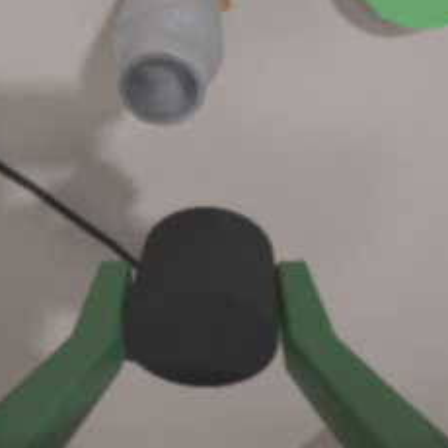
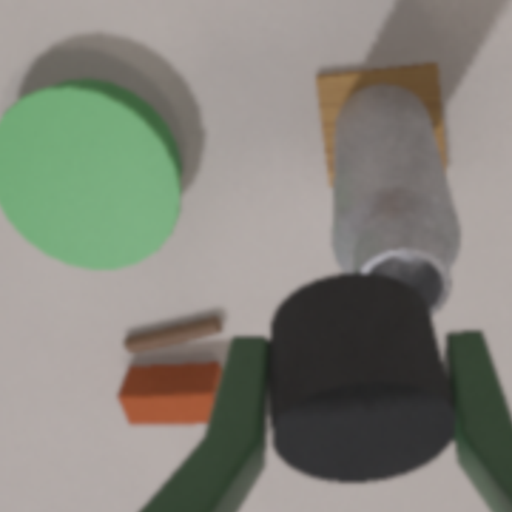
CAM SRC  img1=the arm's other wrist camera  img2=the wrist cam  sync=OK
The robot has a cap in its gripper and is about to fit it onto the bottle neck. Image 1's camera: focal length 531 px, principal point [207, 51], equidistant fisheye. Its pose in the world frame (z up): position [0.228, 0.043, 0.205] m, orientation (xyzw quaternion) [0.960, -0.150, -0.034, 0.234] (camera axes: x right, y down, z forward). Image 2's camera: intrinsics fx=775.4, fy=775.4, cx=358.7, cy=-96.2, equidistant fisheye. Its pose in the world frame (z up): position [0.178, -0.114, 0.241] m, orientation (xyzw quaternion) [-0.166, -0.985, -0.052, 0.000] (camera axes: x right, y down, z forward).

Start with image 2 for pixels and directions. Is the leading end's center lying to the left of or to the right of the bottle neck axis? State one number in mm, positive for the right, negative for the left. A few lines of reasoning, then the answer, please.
Leading end at [351, 328], bottle neck at [402, 288]
Gap along the axis ≈ 37.1 mm
Pushed straight on, it lands at [349, 222]
Its miss has a component of 48.1 px to the left
Scale that way ≈ 4.74 px/mm
Offset = 48.1 / 4.74 = 10.1 mm
So: -10.1

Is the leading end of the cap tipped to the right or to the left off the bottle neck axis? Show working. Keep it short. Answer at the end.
Leading end at [351, 328]
20 mm back along its center line: [363, 421]
If it were straight, that would be at [352, 407]
The difference has a component of 9.0 px to the right
At about 6.97 px/mm, that's 9.0 / 6.97 = 1.3 mm
Its rear end leans asin(1.3 / 20) = 4° that way, so its leading end points to the left
So: Left

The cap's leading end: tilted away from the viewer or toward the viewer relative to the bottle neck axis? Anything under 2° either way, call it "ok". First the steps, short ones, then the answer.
Leading end at [351, 328]
20 mm back along its center line: [363, 421]
If it were straight, that would be at [352, 407]
The difference has a component of 15.8 px away from the viewer
At about 4.71 px/mm, that's 15.8 / 4.71 = 3.4 mm
Its rear end leans asin(3.4 / 20) = 10° that way, so its leading end points toward the viewer
So: Toward

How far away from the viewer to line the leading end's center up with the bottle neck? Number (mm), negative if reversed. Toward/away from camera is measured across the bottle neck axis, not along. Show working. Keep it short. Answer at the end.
Image 2: leading end at [351, 328], bottle neck at [402, 288]
Image 1: leading end at [208, 258], bottle neck at [161, 90]
Let g be the gap along the axis, d the offset away from image 2's camera, and s the offset to the right in image 2
s ≈ -10.1 mm
In image 2 it looks 5.9 mm out along the axis: 0.57 g + 0.82 d + 0.04 s = 5.9
In image 1 it looks 32.7 mm out along the axis: 0.53 g - 0.83 d + 0.17 s = 32.7
Solving: g = 36.9 mm, d = -17.9 mm
So: +17.9

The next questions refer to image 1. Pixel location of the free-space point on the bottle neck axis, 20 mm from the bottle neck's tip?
[154, 140]

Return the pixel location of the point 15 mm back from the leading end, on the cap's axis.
[202, 310]

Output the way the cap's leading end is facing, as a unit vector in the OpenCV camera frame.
[0.07, -0.31, 0.95]

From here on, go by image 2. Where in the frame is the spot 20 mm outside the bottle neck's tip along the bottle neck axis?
[409, 343]

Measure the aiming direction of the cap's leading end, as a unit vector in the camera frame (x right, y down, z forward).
[-0.09, -0.26, 0.96]

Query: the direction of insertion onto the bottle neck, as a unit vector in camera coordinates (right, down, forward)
[-0.02, -0.10, 0.99]

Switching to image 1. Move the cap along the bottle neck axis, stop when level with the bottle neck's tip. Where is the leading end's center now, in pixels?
[207, 148]

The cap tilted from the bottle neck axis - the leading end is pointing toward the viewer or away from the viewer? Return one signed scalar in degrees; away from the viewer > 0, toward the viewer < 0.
+9

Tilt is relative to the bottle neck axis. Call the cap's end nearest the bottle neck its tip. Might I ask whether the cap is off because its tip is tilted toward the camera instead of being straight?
No
